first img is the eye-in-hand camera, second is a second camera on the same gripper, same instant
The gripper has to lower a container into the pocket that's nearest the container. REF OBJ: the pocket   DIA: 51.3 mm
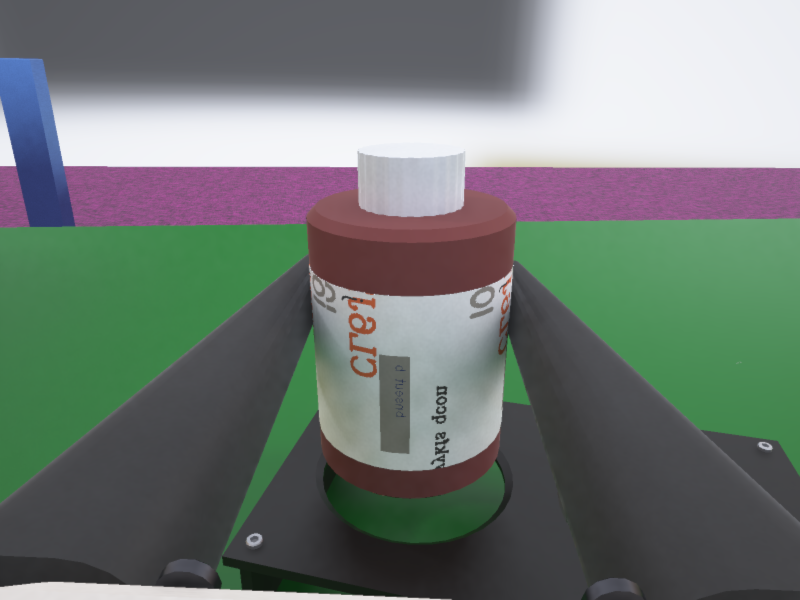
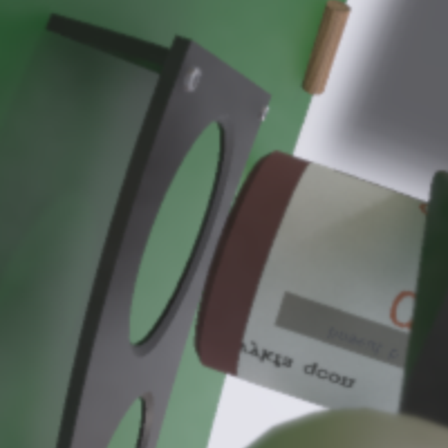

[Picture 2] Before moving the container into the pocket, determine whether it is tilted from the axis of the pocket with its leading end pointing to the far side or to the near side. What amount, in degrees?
1° to the far side
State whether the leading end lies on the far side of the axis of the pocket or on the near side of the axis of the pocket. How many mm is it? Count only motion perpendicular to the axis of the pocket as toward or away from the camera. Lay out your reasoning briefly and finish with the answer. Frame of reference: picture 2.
Picture 2: leading end at [232, 255], pocket at [184, 236]
Picture 1: leading end at [410, 442], pocket at [414, 469]
Let g be the gap along the axis, d the offset away from picture 2's camera, and s the offset downward in picture 2
s ≈ 0.1 mm
In picture 2 it looks 10.7 mm out along the axis: 0.98 g + 0.22 d = 10.7
In picture 1 it looks 6.8 mm out along the axis: 0.78 g + 0.58 d - 0.23 s = 6.8
Solving: g = 11.9 mm, d = -4.2 mm
Final answer: 4.2 mm to the near side
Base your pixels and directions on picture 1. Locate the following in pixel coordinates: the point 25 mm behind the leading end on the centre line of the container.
[410, 360]
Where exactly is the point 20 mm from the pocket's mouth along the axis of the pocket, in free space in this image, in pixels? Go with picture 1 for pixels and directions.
[416, 408]
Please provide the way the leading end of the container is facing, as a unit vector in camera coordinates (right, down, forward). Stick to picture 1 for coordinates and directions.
[0.00, 0.92, 0.38]
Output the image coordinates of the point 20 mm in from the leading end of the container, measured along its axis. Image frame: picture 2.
[322, 286]
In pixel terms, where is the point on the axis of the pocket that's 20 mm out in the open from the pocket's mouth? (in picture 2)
[270, 268]
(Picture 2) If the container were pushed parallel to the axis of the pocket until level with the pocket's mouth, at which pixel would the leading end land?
[180, 236]
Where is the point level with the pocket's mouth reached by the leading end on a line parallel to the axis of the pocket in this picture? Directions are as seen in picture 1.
[408, 478]
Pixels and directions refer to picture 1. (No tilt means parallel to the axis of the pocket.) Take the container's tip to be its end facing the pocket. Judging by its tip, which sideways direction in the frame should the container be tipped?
Left
